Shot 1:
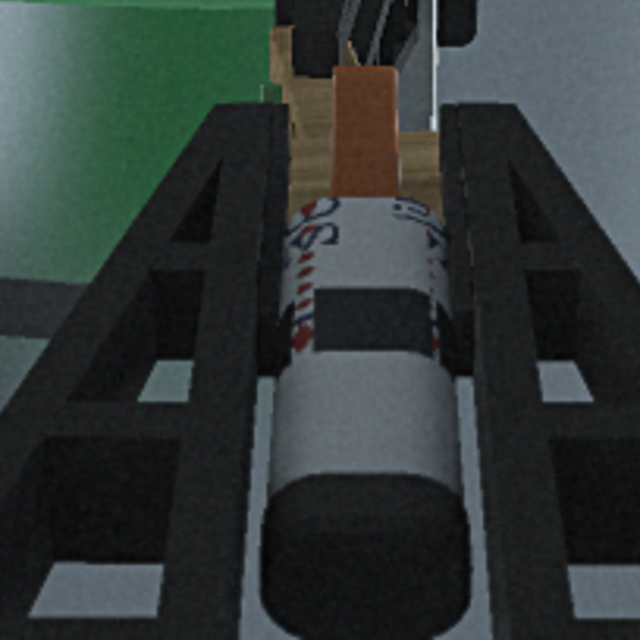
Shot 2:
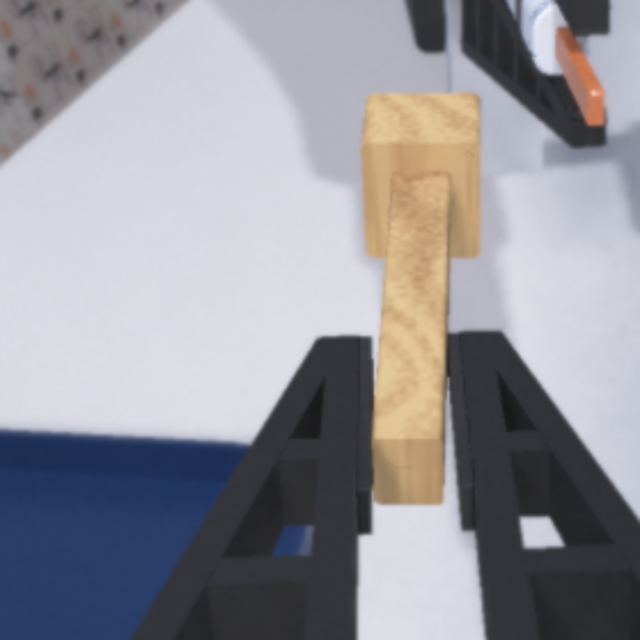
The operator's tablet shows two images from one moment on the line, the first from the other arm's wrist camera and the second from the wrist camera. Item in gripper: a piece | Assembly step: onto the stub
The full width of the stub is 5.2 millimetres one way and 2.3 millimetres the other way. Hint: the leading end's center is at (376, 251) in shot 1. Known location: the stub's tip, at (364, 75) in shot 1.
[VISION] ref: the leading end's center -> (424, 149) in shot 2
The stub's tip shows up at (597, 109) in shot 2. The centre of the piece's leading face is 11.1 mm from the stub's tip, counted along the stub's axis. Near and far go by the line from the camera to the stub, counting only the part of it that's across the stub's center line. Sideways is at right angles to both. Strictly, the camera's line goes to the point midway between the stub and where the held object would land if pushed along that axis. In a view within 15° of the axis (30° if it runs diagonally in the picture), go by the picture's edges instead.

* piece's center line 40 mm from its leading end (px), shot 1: (322, 97)
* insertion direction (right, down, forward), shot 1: [-0.01, 0.38, -0.93]
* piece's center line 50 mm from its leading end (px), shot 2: (409, 433)
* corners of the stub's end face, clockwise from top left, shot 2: (592, 95), (602, 95), (601, 123), (592, 124)
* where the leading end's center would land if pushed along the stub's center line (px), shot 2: (416, 114)
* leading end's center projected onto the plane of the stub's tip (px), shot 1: (377, 321)

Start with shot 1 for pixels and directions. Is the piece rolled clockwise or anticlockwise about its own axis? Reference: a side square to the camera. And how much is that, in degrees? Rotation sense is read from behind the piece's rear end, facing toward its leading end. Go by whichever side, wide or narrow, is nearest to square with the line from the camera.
anticlockwise, 17.1°

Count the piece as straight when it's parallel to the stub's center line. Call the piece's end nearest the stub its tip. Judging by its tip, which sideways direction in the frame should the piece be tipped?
Left

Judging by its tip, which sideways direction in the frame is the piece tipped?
Right

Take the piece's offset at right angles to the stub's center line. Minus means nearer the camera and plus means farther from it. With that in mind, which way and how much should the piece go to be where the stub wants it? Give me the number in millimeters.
-24.0 mm

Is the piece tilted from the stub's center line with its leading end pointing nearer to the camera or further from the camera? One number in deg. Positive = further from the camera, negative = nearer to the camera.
-7.3

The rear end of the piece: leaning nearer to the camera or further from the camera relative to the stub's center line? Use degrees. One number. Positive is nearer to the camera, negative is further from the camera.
-7.3

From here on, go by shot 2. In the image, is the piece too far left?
Yes

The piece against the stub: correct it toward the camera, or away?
away

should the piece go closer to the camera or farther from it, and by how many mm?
farther from the camera, 8.4 mm

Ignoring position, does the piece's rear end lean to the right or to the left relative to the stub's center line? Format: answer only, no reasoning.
left

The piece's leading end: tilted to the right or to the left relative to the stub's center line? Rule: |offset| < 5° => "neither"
right
